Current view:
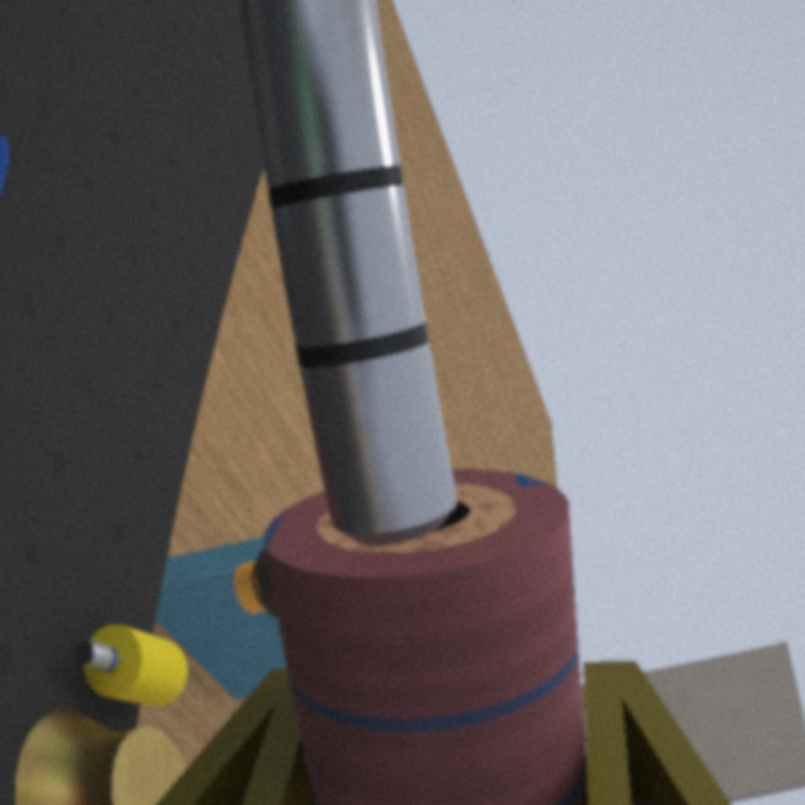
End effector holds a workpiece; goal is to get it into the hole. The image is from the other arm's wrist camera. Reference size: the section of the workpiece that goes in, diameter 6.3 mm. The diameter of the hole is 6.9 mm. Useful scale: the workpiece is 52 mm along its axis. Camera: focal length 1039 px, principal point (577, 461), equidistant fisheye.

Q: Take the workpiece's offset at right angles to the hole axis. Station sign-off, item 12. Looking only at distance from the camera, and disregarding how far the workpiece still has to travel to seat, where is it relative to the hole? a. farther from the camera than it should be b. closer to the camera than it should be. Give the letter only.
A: b

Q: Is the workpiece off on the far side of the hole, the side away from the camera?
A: No

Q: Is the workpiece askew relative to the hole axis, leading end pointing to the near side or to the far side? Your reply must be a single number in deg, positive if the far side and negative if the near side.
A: -3

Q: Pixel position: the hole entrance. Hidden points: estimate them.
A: (415, 515)

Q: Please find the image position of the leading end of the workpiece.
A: (397, 529)

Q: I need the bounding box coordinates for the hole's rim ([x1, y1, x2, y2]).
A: [361, 497, 470, 535]

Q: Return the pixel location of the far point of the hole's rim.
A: (413, 498)

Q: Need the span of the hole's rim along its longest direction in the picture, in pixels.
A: 110 px

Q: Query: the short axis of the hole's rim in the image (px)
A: 37 px

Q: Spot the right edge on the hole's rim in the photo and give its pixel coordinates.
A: (470, 509)

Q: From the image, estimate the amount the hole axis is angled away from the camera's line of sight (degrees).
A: 71 deg

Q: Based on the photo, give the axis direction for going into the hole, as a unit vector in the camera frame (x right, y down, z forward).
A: [0.06, 0.95, 0.29]

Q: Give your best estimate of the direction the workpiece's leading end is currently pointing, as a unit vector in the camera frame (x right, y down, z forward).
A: [0.14, 0.95, 0.26]

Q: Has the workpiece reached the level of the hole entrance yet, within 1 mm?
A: No

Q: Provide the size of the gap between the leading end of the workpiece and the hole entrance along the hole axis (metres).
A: 0.0037 m

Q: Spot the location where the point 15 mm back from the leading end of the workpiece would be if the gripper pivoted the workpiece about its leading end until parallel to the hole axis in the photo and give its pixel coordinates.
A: (365, 225)

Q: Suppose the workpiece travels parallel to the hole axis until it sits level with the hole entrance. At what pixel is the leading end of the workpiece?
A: (406, 596)
